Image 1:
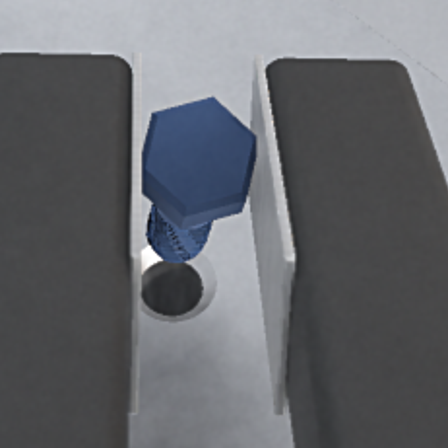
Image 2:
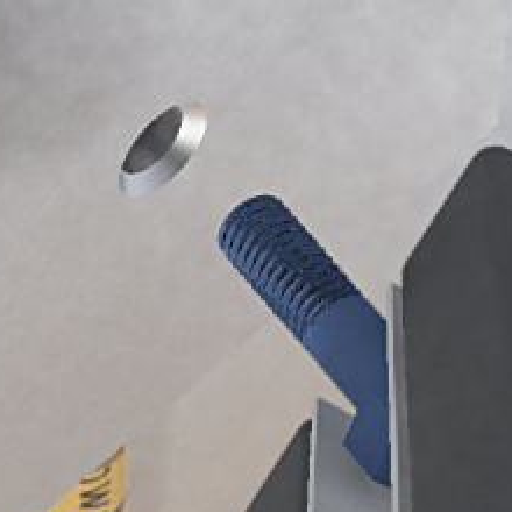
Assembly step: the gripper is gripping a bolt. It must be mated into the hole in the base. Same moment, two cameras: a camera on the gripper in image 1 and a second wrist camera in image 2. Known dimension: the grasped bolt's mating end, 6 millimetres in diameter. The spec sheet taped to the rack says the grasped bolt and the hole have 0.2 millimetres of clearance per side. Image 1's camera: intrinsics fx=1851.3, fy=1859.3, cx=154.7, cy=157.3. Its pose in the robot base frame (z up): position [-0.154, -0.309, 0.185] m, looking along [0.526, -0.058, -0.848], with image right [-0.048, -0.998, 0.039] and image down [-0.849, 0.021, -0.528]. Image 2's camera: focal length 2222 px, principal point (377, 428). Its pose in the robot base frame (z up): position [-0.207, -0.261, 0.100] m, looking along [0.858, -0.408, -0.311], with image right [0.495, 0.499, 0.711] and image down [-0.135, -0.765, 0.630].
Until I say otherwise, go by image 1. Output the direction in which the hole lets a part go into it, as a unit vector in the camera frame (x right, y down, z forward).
[-0.04, 0.53, 0.85]

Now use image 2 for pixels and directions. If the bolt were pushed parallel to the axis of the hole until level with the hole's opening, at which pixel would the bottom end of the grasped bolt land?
(163, 149)

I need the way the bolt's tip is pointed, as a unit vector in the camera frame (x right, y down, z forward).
[-0.56, -0.66, 0.51]

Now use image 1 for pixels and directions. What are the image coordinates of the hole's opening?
(171, 281)

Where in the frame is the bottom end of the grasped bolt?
(176, 234)

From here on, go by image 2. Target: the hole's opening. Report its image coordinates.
(163, 149)

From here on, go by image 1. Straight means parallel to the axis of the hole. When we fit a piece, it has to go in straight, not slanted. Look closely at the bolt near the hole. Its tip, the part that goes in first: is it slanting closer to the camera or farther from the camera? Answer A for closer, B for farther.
B

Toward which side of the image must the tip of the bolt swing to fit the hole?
Right

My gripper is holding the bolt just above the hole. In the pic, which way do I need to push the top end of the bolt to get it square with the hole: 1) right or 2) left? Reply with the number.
2

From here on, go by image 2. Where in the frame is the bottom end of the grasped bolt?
(249, 224)

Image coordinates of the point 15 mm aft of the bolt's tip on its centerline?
(360, 351)

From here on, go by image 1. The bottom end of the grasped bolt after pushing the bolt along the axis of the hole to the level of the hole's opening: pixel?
(171, 280)

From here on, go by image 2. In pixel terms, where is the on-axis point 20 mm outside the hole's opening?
(348, 310)

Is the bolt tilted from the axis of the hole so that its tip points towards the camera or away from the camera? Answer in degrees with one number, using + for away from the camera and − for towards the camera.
12.9

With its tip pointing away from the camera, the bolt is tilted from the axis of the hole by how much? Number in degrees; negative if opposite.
12.9
